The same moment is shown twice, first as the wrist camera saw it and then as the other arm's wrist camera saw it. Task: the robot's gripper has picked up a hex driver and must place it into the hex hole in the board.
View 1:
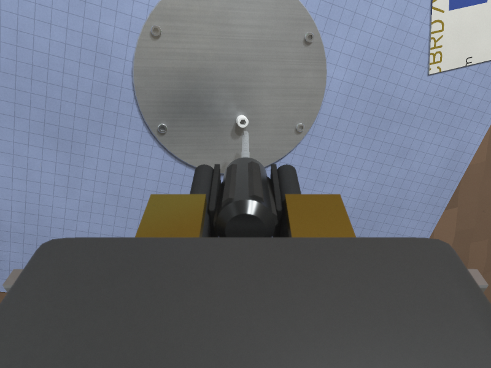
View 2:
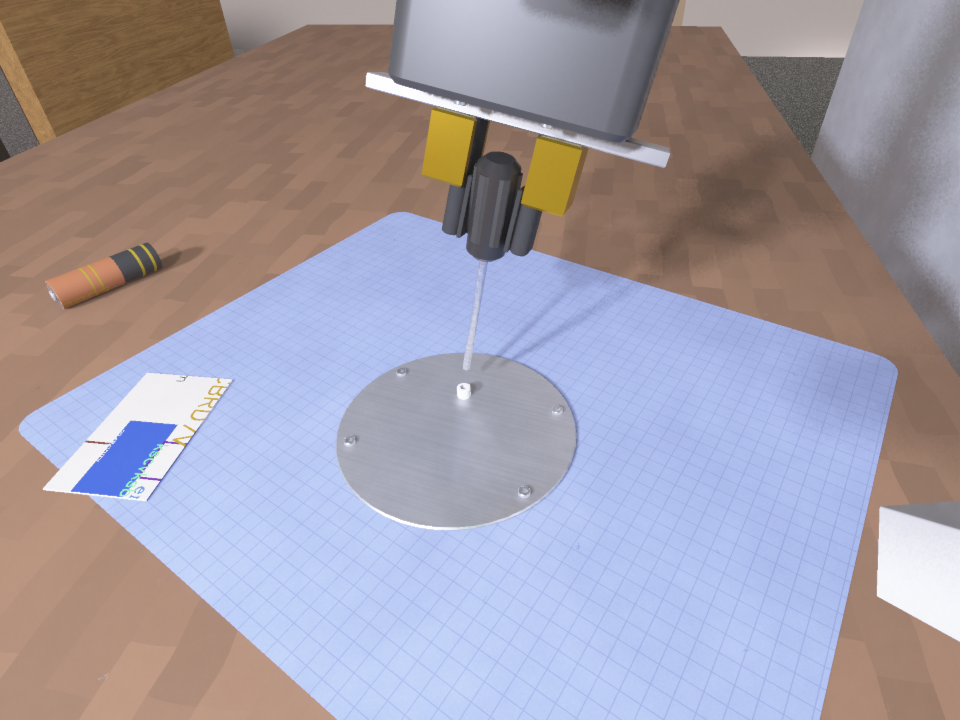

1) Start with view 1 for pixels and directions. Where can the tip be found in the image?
(245, 133)

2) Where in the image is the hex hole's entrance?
(243, 122)

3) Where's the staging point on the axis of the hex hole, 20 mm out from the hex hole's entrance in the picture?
(248, 129)

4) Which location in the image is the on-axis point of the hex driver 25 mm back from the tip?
(245, 144)

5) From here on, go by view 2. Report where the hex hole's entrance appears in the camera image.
(463, 386)

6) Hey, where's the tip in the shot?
(466, 368)

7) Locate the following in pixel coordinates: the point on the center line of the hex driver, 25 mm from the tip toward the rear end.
(471, 333)

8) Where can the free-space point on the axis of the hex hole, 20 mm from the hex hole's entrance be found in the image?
(462, 358)

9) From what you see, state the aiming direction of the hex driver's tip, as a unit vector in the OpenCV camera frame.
[-0.13, 0.73, 0.68]

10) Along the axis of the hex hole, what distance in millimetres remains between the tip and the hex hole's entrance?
9 mm

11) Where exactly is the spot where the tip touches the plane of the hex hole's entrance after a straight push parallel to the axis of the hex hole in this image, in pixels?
(466, 381)

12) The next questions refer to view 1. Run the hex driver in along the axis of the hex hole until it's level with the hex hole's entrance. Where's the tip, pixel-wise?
(243, 129)

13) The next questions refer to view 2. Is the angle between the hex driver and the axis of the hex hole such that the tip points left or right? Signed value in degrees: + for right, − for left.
-9

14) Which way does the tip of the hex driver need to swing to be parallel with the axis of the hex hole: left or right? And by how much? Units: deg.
Right, 9°

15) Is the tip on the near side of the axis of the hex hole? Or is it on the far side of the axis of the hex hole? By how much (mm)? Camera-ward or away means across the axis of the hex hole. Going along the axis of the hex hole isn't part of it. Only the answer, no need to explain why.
Far side, 4 mm

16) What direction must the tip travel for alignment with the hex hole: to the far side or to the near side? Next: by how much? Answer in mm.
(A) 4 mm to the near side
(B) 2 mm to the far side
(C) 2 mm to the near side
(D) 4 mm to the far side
A

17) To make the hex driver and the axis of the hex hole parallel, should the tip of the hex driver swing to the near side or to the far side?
Near side

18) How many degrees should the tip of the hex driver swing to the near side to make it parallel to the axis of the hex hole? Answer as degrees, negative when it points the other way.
4

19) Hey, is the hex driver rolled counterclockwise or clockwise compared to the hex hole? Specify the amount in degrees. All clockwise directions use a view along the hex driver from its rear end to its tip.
Hard to tell from this view: probably between 6° clockwise and 33° counterclockwise. A closer look or another angle would help.
